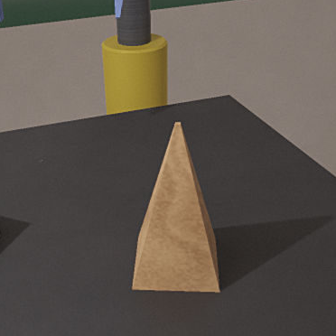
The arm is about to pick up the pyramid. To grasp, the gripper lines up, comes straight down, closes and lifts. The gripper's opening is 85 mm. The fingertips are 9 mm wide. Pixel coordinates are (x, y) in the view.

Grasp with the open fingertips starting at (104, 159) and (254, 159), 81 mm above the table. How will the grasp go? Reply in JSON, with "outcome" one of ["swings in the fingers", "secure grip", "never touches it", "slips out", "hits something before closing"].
{"outcome": "secure grip"}
